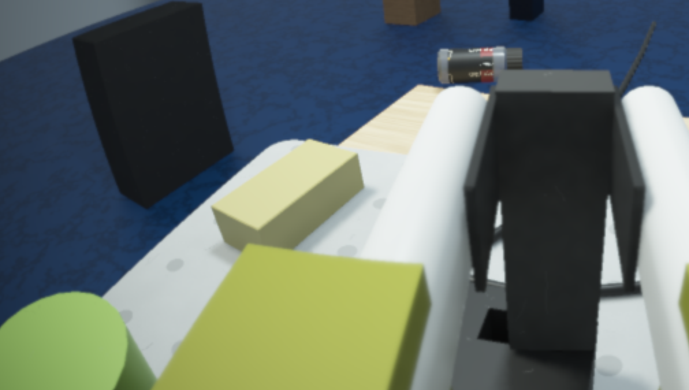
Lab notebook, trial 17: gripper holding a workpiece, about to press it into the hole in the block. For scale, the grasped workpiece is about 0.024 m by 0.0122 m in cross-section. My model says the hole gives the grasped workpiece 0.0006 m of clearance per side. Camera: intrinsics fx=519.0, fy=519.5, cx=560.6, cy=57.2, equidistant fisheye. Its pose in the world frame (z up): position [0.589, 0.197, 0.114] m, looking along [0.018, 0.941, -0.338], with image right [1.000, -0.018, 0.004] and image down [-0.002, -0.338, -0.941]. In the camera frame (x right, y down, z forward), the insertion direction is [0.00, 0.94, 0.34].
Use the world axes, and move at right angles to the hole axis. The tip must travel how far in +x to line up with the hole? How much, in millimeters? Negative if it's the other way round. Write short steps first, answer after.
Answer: Move right ≈ -8.3 mm, along [1.00, 0.04, 0.00]
Move away from the camera ≈ 3.9 mm, along [-0.04, 1.00, 0.00]
x: -8.3 × 1.0 + 3.9 × -0.04 = -8.5 mm
Answer: -8.5
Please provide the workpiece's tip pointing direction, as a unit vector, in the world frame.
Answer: [-0.01, -0.01, -1.00]
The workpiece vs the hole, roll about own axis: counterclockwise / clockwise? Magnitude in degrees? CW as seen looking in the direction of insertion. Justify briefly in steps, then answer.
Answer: Across its tip, its midline runs from (511, 333) to (594, 334)
Matched to the hole, that would run from (512, 328) to (594, 339)
So it's rolled about 10° counterclockwise
Answer: counterclockwise, 10 degrees
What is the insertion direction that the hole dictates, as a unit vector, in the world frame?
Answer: [0.00, 0.00, -1.00]
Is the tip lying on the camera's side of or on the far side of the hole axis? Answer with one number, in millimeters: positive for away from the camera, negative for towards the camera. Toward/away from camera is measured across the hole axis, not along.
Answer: -3.9
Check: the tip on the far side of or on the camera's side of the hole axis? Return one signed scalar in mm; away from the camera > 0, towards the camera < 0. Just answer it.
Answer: -3.9
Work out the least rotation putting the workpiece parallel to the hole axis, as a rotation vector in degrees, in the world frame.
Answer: [1, -1, 0]
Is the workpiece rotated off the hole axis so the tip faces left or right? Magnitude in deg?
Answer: left, 1 degree
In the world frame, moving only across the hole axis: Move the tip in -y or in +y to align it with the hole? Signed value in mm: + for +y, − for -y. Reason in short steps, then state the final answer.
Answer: Move right ≈ -8.3 mm, along [1.00, 0.04, 0.00]
Move away from the camera ≈ 3.9 mm, along [-0.04, 1.00, 0.00]
y: -8.3 × 0.04 + 3.9 × 1.0 = 3.6 mm
Answer: 3.6
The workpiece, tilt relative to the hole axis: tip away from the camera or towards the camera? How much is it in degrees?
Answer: towards, 1 degree
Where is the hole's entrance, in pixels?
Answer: (523, 329)
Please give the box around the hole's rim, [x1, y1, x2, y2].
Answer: [476, 307, 569, 352]
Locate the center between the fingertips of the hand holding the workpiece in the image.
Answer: (554, 131)
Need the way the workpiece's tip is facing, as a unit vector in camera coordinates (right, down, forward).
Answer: [-0.01, 0.94, 0.33]
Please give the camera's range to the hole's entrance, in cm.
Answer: 16.0 cm
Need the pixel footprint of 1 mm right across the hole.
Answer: 3.4
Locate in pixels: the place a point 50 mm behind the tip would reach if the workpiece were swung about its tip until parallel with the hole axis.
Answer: (551, 197)
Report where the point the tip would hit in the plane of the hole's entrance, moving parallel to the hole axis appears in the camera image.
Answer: (552, 338)
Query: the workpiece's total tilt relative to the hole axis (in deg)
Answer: 1 degree
